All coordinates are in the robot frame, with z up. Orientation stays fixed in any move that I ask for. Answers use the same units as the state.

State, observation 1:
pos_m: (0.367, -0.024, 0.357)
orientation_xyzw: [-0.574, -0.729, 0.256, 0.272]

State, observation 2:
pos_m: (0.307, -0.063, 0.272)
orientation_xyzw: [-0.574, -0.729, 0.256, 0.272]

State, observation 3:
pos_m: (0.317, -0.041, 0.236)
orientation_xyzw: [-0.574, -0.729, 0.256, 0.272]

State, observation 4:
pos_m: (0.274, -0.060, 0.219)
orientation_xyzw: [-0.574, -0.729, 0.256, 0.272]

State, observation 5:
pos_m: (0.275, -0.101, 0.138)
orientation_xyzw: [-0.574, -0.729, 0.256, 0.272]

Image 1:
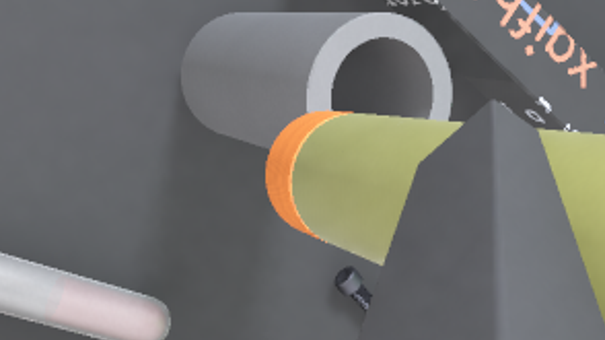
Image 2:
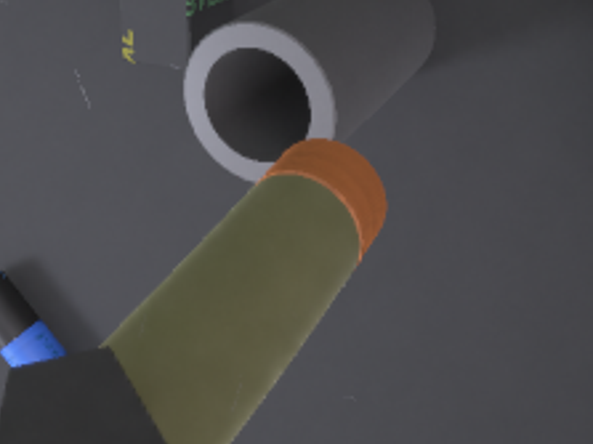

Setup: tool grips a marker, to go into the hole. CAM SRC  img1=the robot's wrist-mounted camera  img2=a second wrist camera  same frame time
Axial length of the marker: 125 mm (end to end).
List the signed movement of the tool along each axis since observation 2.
(-0.032, -0.038, -0.134)
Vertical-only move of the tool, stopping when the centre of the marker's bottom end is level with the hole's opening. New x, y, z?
(0.275, -0.101, 0.128)
